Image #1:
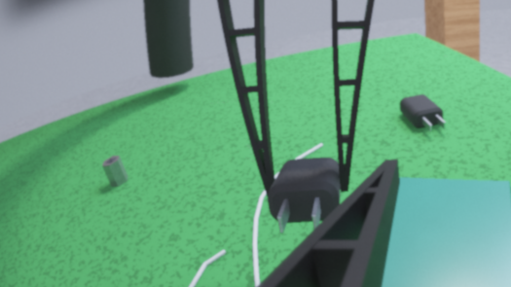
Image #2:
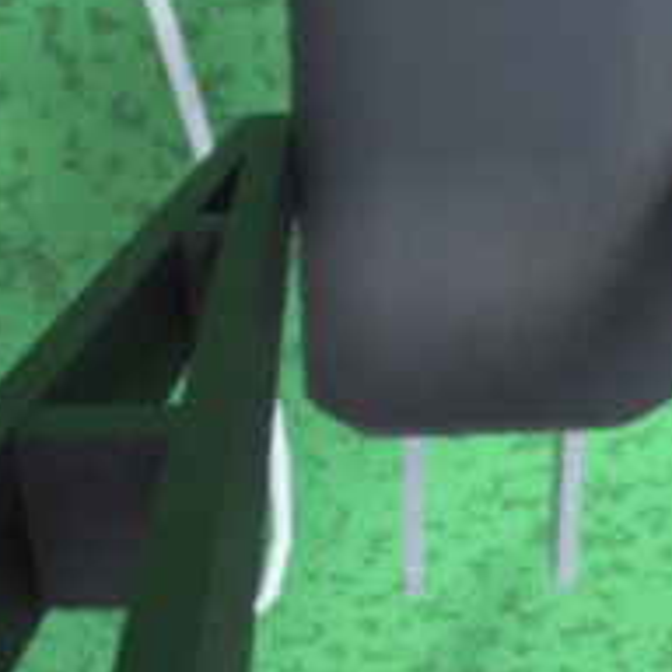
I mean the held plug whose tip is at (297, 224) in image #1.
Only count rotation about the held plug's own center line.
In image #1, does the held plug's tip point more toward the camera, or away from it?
Toward
